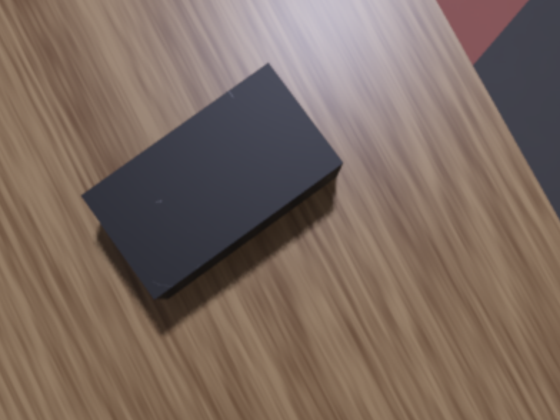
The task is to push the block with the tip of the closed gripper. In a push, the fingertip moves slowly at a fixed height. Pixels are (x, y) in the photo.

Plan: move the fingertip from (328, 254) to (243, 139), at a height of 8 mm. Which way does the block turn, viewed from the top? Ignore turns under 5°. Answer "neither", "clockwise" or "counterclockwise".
counterclockwise
